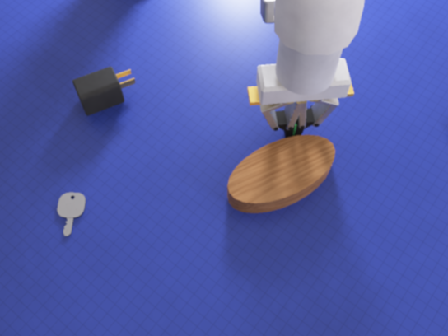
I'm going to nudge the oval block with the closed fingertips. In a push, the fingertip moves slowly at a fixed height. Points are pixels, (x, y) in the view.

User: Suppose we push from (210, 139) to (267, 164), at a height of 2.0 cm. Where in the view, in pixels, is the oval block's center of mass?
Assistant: (281, 173)

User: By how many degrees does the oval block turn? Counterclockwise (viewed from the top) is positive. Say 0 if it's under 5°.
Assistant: 0
